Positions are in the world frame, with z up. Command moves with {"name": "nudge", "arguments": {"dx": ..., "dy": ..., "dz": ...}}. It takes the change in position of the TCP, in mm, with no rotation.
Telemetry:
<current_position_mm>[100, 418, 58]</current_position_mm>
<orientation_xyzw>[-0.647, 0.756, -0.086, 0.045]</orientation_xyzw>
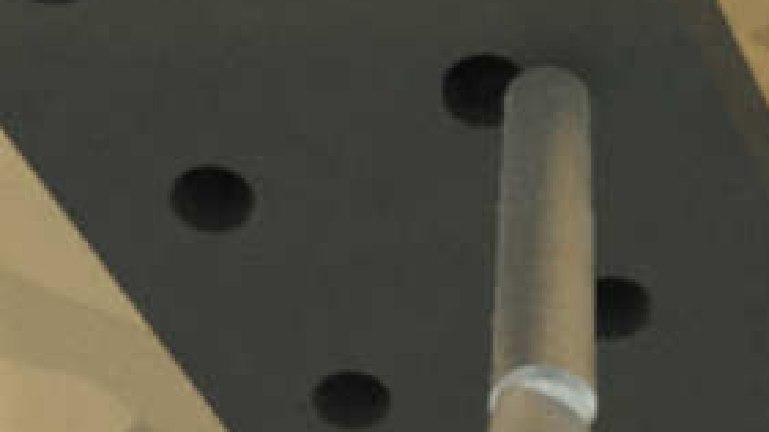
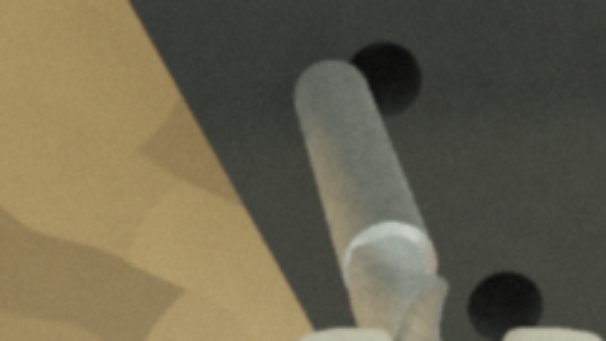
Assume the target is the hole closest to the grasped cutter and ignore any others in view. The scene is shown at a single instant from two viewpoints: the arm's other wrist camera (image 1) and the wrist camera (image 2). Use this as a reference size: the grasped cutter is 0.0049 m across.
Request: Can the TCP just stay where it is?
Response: {"name": "nudge", "arguments": {"dx": 0, "dy": 0, "dz": 0}}
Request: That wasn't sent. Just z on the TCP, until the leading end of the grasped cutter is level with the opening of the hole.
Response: {"name": "nudge", "arguments": {"dx": 0, "dy": 0, "dz": -1}}
